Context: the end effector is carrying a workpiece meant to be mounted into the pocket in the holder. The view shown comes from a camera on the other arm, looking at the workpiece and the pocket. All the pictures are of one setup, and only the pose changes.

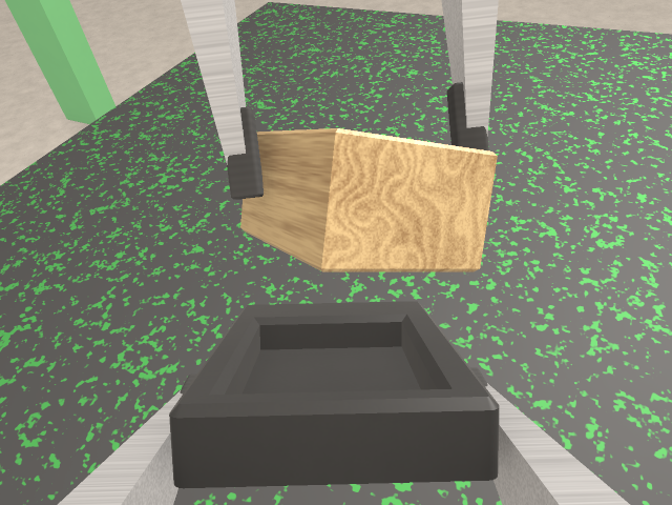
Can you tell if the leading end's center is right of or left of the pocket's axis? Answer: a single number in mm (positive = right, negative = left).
5
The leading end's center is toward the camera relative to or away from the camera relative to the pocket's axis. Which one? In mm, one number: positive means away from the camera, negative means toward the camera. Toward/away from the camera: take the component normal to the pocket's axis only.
1
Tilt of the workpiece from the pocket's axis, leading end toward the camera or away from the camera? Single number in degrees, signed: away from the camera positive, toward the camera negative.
2
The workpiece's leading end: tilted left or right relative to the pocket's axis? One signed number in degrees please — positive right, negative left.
-7
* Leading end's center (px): [347, 249]
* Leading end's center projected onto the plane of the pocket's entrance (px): [349, 344]

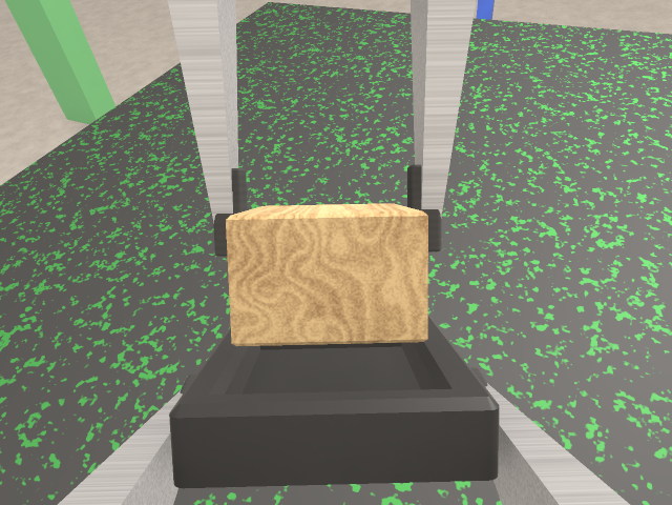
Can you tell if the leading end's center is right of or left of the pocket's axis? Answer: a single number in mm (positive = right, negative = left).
0
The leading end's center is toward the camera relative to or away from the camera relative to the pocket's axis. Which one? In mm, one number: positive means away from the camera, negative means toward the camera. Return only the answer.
0
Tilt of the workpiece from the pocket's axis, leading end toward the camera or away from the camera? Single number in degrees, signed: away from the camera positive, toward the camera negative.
0
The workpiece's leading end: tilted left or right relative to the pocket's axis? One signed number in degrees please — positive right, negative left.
0
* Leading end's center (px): [329, 314]
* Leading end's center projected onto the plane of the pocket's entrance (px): [330, 345]

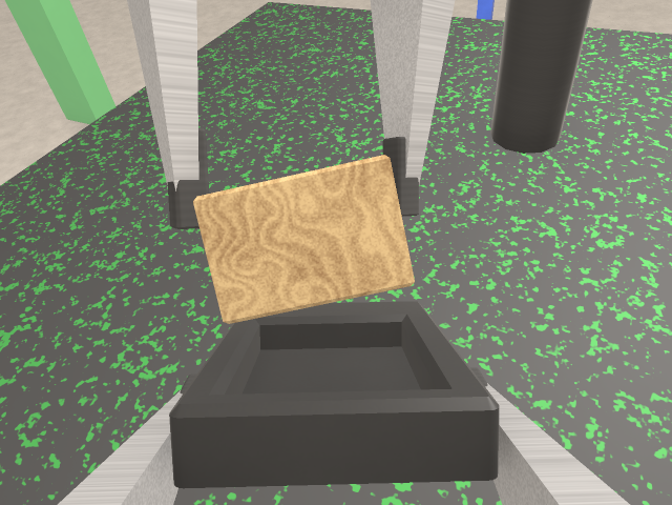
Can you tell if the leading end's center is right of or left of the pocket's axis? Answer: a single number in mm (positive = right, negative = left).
-1
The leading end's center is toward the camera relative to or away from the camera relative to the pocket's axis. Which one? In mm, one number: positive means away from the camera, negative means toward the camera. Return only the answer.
1
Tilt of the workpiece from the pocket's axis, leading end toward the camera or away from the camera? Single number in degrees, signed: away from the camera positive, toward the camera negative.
-1
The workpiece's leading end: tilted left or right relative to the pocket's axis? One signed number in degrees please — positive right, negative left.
11
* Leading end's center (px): [324, 282]
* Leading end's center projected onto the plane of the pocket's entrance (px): [326, 344]

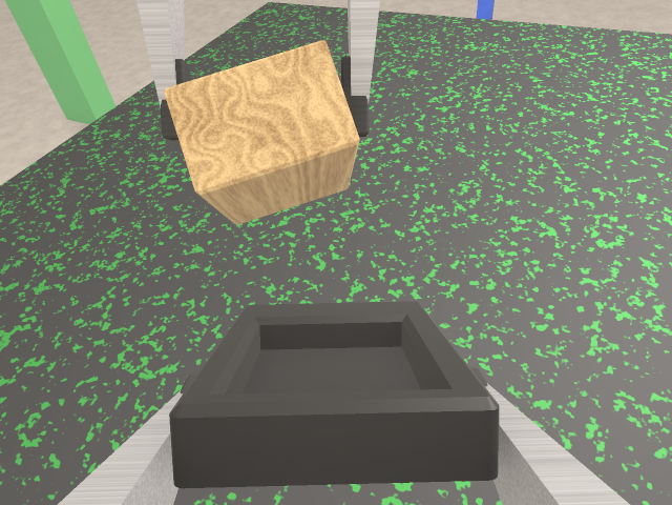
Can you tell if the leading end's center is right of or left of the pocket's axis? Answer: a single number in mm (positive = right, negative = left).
-11
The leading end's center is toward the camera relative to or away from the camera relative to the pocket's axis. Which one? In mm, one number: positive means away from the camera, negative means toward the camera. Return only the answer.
19
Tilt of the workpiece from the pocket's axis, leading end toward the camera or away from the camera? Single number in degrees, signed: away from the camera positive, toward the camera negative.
-13
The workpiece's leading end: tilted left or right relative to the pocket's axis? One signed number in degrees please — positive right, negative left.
17
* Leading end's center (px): [287, 191]
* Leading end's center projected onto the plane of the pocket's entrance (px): [291, 326]
